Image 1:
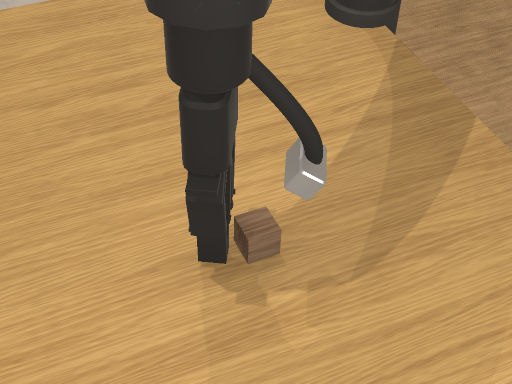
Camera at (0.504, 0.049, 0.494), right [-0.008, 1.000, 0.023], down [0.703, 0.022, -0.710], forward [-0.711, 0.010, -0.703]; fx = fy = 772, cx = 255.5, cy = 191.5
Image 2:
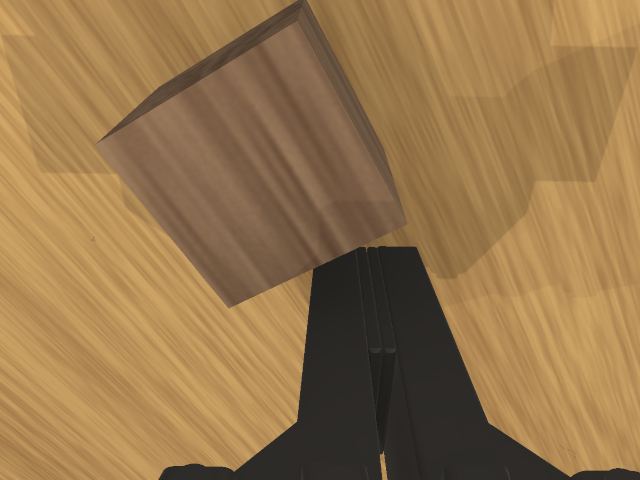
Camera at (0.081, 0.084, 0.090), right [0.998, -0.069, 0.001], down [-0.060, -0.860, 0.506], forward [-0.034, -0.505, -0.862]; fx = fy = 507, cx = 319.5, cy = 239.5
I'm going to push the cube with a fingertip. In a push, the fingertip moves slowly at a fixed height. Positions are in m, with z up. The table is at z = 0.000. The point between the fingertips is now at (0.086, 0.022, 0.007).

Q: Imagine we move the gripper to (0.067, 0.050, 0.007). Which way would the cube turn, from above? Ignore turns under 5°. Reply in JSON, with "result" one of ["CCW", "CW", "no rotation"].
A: {"result": "CW"}
